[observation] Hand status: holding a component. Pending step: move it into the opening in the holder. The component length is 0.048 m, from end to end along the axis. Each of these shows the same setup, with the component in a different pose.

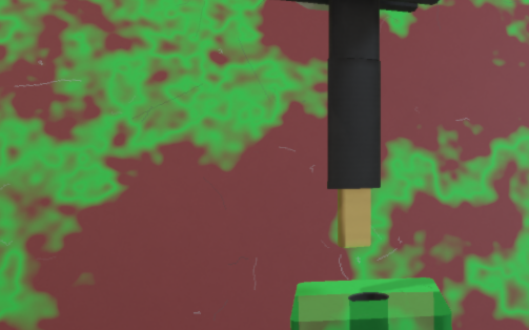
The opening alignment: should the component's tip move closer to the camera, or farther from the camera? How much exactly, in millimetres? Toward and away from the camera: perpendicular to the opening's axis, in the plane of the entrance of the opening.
closer, 2.0 mm

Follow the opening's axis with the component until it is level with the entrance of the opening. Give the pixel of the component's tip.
(355, 293)

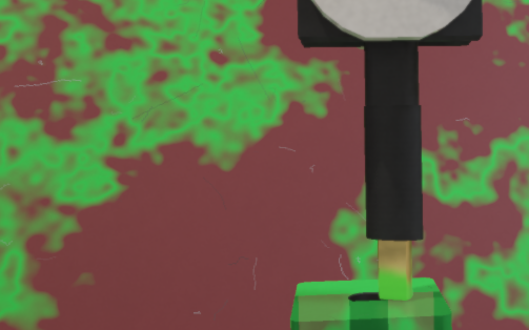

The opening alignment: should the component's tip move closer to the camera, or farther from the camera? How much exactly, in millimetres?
farther, 0.9 mm

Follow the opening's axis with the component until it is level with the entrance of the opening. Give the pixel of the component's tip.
(395, 298)

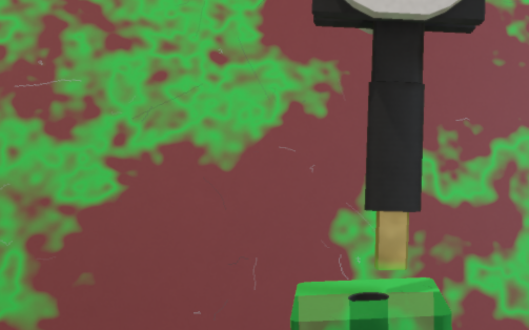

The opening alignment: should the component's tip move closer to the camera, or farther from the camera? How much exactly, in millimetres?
closer, 1.8 mm

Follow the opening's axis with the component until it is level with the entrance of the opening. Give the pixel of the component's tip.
(391, 292)
